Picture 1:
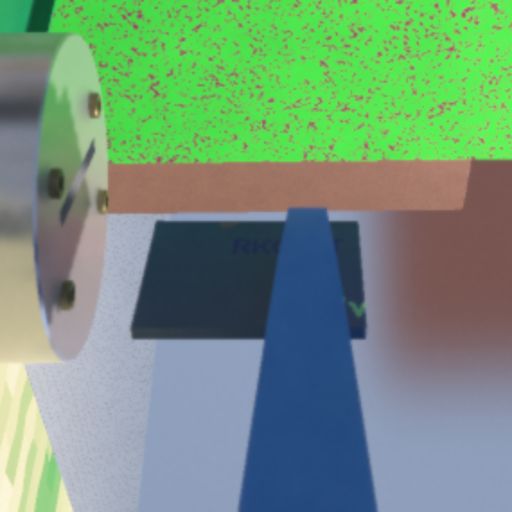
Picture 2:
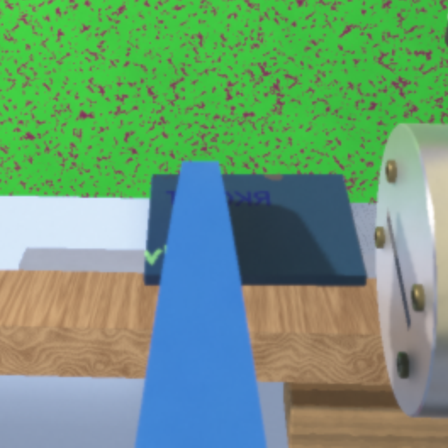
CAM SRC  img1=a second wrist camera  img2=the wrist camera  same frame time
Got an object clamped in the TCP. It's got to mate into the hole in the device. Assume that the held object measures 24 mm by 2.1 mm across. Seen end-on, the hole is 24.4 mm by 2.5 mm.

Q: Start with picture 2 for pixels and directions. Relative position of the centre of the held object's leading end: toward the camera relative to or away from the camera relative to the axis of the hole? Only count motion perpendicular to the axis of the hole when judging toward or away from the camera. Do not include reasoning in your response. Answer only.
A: Toward

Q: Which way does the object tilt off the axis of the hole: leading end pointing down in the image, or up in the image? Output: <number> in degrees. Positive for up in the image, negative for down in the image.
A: 1

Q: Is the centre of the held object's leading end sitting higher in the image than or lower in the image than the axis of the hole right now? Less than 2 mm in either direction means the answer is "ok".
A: Higher

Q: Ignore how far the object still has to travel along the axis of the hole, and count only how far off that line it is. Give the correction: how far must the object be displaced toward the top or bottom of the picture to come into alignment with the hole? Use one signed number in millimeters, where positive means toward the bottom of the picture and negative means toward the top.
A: +6.1 mm

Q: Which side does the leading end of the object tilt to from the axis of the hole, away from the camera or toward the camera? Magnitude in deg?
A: Away, 1°

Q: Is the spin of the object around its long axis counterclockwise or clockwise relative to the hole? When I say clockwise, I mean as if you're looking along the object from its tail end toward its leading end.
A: Counterclockwise

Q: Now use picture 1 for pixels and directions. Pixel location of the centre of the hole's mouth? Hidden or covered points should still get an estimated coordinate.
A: (78, 179)

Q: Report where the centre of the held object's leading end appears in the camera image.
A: (144, 275)

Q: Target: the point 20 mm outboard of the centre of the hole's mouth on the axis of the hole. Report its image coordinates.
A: (216, 177)

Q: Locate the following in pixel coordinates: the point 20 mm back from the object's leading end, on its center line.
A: (280, 275)

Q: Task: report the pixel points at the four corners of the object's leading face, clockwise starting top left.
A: (155, 220), (156, 231), (131, 339), (129, 327)

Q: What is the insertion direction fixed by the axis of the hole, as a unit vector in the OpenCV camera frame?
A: [-1.00, 0.01, -0.03]

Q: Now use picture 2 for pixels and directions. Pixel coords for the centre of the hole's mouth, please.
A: (397, 265)

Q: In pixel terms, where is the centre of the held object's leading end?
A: (354, 226)

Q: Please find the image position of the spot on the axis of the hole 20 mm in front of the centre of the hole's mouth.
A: (278, 263)

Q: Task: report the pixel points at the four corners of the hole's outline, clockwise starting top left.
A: (388, 207), (410, 321), (408, 332), (386, 217)

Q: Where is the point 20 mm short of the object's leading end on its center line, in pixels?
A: (225, 225)

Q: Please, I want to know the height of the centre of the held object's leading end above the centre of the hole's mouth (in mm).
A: 9.1 mm

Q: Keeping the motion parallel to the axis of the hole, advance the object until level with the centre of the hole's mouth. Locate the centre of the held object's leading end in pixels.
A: (413, 227)

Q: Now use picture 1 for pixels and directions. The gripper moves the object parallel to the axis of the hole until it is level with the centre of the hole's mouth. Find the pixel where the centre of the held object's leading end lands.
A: (81, 276)
